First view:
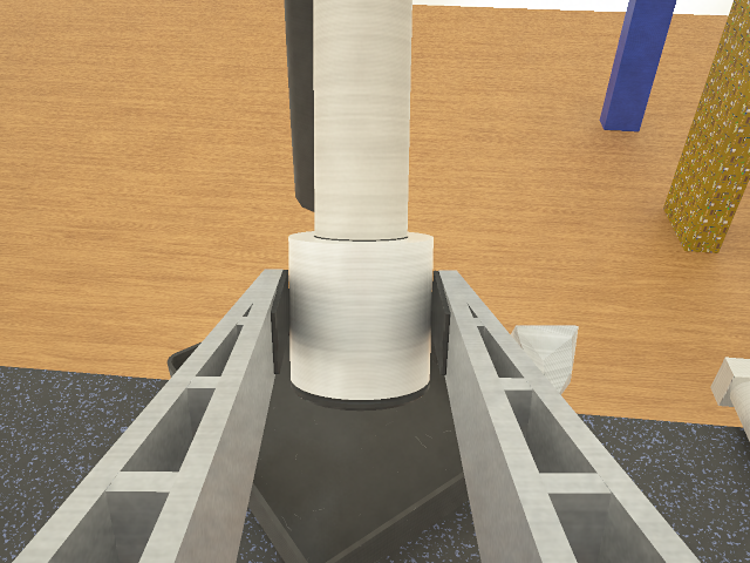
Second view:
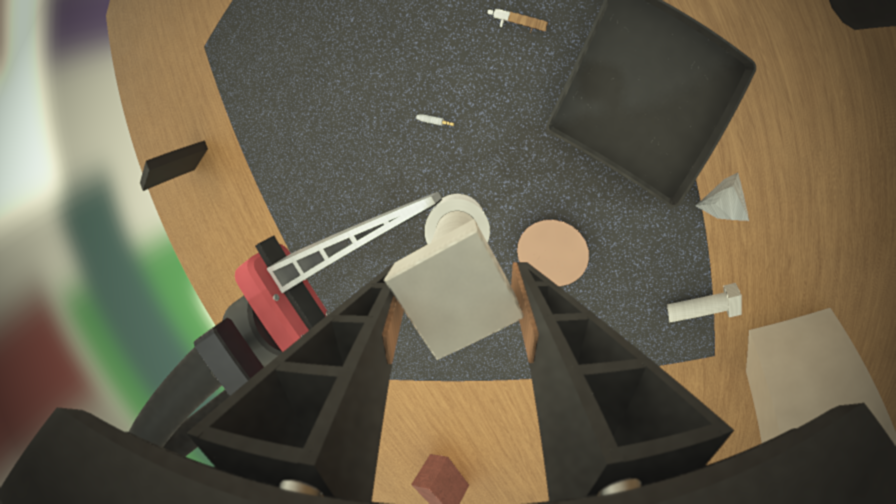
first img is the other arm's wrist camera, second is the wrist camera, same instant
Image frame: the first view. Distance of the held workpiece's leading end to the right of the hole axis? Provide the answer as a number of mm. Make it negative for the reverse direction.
0.0
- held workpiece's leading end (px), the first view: (361, 234)
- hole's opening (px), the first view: (361, 236)
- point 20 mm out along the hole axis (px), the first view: (361, 145)
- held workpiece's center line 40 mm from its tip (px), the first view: (362, 48)
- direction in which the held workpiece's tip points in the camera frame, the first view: [-0.01, 0.98, 0.19]
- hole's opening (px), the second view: (457, 231)
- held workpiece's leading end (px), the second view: (457, 231)
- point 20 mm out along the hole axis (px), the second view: (457, 240)
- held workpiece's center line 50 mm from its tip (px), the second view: (456, 258)
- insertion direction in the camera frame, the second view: [0.03, -0.25, 0.97]
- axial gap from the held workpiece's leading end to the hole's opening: 0.3 mm
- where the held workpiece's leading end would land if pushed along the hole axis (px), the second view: (457, 231)
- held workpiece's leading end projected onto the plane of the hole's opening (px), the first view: (361, 236)
